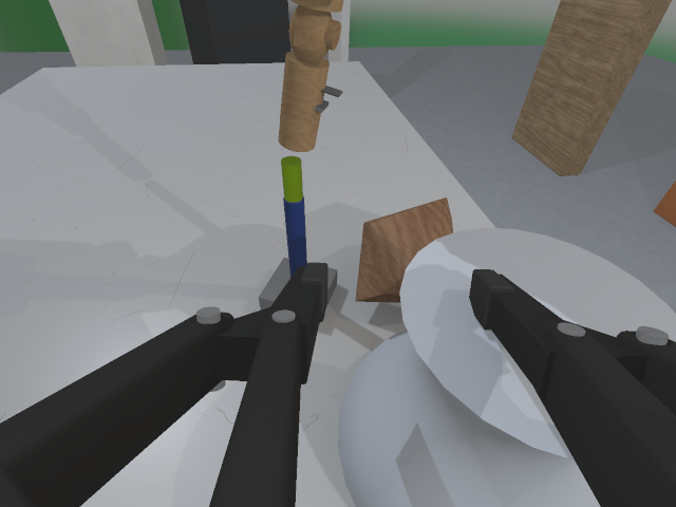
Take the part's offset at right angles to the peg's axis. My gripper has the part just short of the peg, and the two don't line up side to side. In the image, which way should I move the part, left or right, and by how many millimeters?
Left, 3.0 mm
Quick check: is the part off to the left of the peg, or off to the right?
It's off to the right.
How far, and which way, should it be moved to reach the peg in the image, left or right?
3.0 mm left
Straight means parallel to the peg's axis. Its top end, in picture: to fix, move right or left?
left
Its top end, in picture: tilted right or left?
right
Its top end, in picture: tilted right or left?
right
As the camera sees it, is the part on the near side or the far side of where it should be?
the near side
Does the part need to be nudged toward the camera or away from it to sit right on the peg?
Away from it
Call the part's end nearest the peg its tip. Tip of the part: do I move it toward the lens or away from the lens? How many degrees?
Toward the lens, 4°
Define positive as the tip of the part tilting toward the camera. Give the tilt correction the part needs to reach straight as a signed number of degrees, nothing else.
4
